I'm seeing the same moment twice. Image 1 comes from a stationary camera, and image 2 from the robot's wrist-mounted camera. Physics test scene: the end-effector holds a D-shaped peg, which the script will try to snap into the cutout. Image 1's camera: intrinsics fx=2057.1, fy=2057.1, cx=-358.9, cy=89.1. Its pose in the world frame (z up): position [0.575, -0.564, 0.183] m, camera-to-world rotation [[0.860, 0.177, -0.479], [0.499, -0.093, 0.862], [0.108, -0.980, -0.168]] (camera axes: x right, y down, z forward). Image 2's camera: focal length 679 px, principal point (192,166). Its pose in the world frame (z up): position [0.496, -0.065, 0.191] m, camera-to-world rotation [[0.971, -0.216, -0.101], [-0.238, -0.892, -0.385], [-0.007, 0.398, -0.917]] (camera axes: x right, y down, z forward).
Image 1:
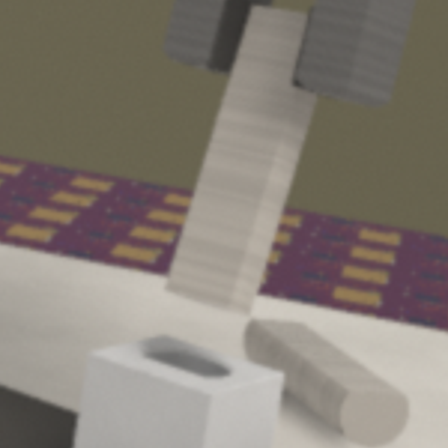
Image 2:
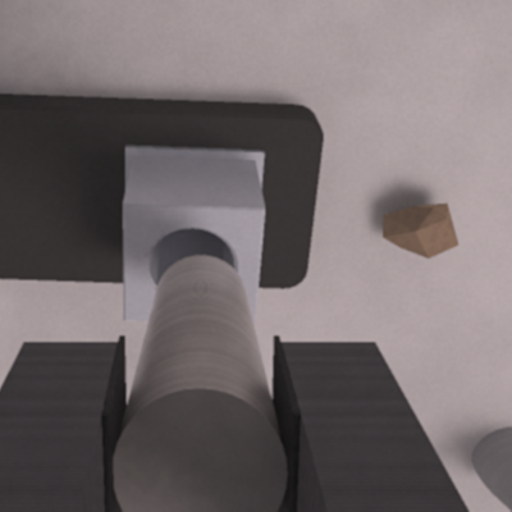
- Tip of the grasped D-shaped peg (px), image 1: (206,302)
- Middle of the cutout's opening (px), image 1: (186,362)
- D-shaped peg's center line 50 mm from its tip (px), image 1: (276,75)
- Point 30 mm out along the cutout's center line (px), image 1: (208,223)
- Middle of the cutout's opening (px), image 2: (191,267)
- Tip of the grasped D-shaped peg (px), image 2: (201,300)
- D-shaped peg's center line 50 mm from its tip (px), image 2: (200,416)
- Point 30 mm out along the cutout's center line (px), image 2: (190,360)
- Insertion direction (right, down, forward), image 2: [0.01, -0.40, 0.92]
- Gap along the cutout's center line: 13.5 mm
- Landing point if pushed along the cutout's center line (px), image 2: (200,264)
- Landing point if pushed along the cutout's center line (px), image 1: (197,364)
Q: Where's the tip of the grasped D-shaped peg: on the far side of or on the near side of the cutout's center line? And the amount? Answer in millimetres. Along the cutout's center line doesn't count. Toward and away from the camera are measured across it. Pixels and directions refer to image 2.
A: Near side, 0.9 mm
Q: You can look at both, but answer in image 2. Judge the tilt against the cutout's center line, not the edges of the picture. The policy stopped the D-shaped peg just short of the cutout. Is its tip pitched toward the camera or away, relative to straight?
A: Its tip is pitched away from the camera.
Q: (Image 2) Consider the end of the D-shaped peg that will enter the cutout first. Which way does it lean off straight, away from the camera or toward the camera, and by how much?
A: Away from the camera, 19°
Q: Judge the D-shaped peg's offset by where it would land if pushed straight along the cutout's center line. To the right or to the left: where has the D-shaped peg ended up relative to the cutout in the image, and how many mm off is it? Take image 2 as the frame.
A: To the right, 1.9 mm
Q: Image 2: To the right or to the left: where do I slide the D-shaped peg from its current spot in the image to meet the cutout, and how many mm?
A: To the left, 1.9 mm
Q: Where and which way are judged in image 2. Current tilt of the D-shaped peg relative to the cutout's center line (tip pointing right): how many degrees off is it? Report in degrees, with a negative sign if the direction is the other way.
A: 1
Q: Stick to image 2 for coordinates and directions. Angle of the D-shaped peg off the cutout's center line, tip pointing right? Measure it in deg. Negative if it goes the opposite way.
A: 1
